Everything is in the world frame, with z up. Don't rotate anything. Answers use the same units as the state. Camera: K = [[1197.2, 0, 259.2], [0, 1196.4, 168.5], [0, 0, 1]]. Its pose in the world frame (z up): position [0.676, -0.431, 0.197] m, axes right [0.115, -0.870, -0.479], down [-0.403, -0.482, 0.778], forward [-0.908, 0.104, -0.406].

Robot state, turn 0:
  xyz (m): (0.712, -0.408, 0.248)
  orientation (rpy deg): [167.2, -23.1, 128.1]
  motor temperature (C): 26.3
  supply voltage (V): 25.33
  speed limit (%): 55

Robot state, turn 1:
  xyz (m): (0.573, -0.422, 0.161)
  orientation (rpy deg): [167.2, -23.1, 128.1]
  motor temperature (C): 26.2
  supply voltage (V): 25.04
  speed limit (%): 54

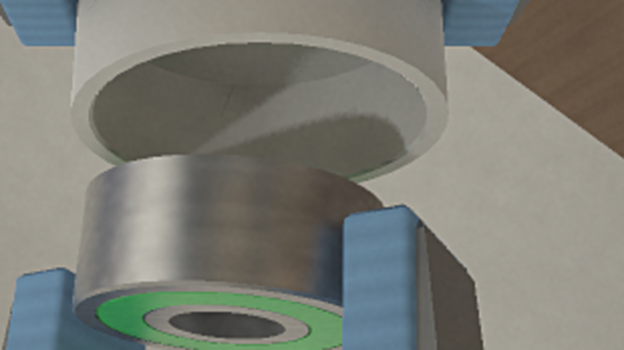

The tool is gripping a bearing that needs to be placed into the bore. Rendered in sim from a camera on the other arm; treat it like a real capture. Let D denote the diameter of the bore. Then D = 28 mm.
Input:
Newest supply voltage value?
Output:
25.04 V

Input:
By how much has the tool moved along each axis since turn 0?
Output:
(-0.139, -0.014, -0.087)

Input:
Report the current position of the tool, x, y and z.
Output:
(0.573, -0.422, 0.161)

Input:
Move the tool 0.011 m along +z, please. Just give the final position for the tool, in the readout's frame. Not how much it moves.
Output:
(0.573, -0.422, 0.172)
